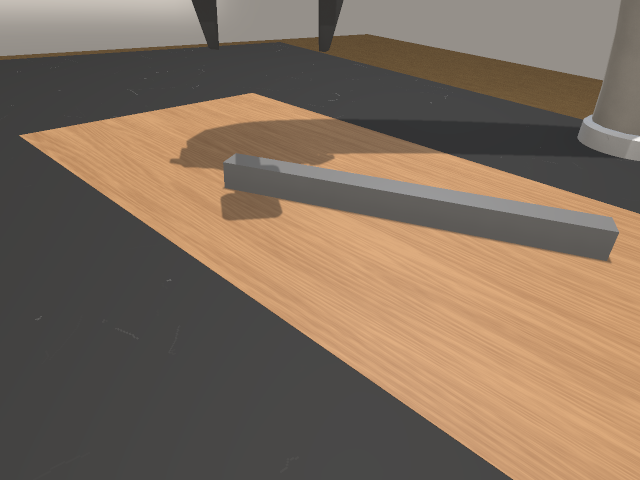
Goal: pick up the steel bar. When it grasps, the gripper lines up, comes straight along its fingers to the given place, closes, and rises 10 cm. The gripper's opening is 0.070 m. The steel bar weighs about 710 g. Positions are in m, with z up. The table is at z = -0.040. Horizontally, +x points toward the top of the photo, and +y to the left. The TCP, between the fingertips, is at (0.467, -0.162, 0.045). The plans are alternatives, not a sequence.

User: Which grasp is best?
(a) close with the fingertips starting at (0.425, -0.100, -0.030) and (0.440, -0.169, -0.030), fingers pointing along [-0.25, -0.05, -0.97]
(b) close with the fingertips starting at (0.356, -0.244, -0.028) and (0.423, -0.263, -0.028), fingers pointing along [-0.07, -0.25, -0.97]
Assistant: (b)

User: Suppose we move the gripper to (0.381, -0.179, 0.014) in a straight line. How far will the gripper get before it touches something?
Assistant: All the way

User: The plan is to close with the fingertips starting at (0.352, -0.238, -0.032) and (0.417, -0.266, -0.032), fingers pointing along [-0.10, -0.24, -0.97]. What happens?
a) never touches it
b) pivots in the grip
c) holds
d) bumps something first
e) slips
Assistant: c

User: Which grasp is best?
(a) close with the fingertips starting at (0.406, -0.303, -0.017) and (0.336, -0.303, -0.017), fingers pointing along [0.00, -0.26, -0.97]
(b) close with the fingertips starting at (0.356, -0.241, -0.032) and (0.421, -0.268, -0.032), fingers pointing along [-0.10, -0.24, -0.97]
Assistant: (b)

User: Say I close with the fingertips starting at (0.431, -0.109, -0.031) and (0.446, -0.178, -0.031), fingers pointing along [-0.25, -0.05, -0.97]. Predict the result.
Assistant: It slips out as the fingers close.

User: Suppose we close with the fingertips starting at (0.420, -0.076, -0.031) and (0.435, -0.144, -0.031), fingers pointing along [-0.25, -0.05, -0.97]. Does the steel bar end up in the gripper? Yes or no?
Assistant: No

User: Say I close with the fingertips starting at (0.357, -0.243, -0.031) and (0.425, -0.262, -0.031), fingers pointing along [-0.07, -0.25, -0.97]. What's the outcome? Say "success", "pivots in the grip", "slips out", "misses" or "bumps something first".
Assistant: success

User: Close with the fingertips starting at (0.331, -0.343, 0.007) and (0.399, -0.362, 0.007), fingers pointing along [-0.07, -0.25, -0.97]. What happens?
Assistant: The fingers miss it, and close on air.

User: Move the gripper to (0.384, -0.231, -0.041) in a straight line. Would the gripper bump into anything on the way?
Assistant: Yes.

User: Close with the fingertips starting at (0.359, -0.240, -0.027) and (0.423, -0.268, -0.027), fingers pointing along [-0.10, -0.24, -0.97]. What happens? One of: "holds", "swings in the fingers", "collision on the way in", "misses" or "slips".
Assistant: holds

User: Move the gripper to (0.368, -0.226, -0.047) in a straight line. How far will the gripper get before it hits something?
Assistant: About 0.106 m
